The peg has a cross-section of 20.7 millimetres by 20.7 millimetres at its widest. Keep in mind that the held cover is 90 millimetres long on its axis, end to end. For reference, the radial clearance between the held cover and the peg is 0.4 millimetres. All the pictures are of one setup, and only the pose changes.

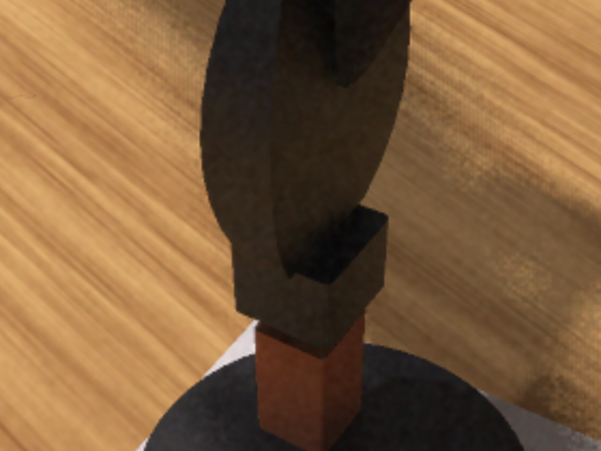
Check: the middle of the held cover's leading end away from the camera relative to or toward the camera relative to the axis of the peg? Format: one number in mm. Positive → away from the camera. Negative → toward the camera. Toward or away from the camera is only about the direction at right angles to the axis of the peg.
0

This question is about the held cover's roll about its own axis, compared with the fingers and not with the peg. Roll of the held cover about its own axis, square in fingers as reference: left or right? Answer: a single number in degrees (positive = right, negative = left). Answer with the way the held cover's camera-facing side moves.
0

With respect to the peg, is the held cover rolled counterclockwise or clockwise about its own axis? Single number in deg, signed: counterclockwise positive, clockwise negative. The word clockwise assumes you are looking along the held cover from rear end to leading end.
0
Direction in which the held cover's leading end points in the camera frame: [0.09, 0.63, 0.77]

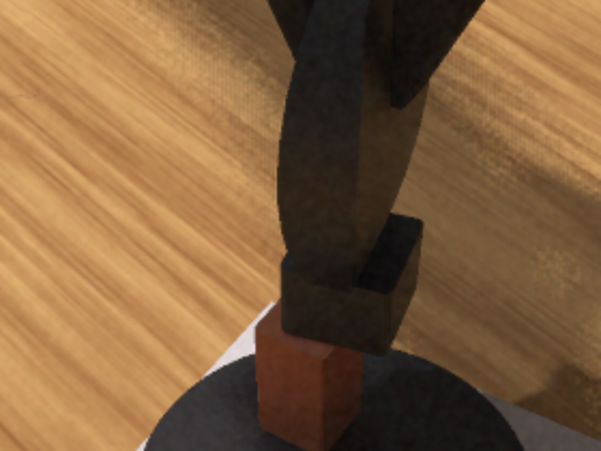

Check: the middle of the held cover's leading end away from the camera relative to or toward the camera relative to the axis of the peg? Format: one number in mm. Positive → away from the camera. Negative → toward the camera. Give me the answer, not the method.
4

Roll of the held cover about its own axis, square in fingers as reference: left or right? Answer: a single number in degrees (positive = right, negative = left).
12

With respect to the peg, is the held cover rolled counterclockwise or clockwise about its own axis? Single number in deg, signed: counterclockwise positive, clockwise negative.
12
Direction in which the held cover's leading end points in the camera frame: [0.08, 0.63, 0.77]

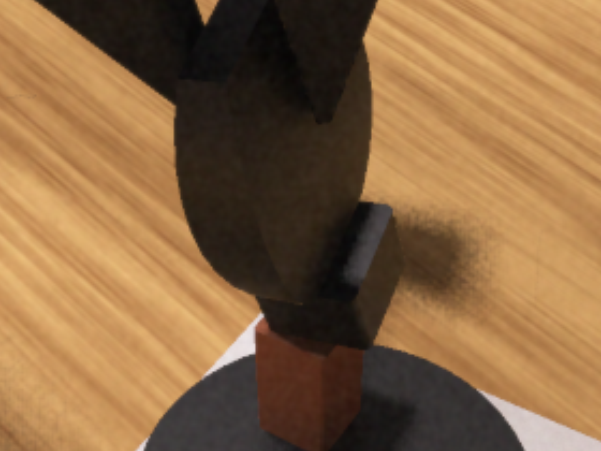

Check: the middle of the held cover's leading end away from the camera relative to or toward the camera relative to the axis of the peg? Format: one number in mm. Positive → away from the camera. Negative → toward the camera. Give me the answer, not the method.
3

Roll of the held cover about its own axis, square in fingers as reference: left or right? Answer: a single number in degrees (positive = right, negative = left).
-16

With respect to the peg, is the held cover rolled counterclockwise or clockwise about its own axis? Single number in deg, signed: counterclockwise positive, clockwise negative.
9
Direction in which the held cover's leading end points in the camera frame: [0.32, 0.46, 0.83]

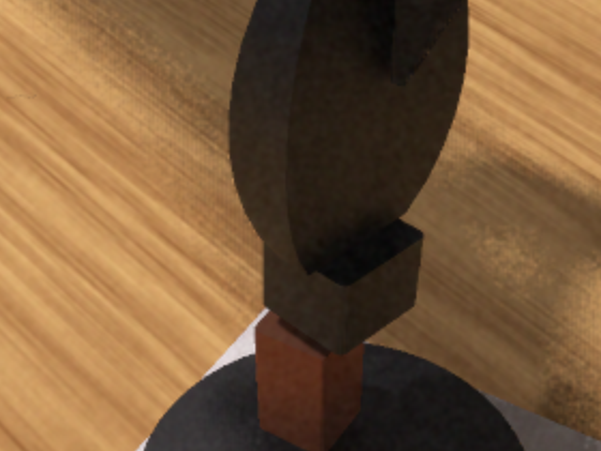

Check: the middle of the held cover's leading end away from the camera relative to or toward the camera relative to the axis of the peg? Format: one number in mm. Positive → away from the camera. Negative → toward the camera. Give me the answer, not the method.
0

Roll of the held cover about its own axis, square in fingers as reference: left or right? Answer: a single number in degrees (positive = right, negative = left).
-19

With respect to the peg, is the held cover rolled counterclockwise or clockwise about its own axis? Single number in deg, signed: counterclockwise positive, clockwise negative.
-13
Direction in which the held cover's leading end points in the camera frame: [0.06, 0.68, 0.73]
